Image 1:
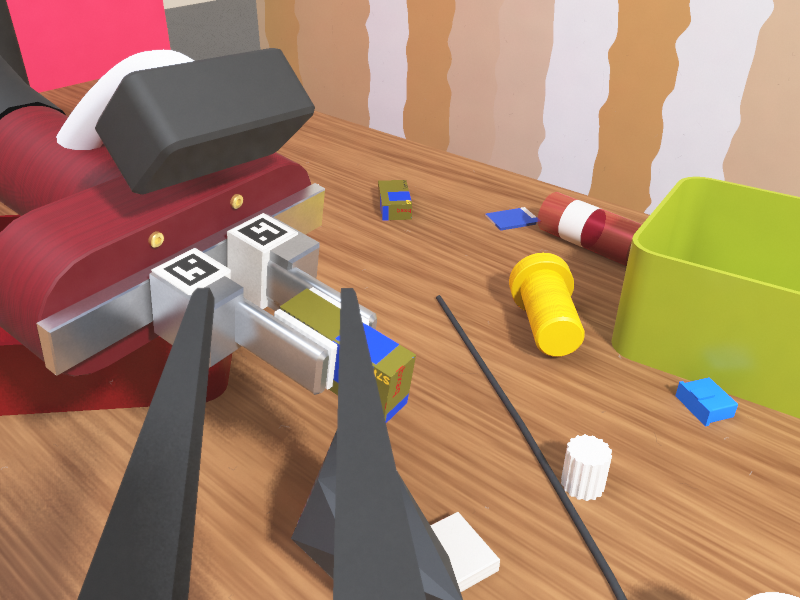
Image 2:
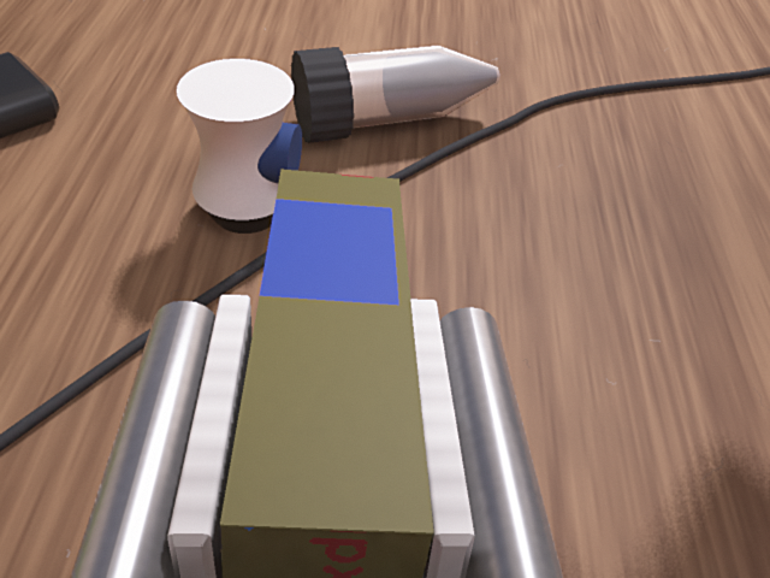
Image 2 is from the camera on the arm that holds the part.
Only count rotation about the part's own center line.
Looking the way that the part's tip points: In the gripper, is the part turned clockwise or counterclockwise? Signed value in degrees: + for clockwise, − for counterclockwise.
3
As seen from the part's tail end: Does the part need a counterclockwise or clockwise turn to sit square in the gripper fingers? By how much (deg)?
3 degrees counterclockwise
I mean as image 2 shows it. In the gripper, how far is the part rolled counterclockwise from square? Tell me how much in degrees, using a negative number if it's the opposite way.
-3
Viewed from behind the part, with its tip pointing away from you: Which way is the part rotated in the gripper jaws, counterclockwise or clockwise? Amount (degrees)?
3 degrees clockwise
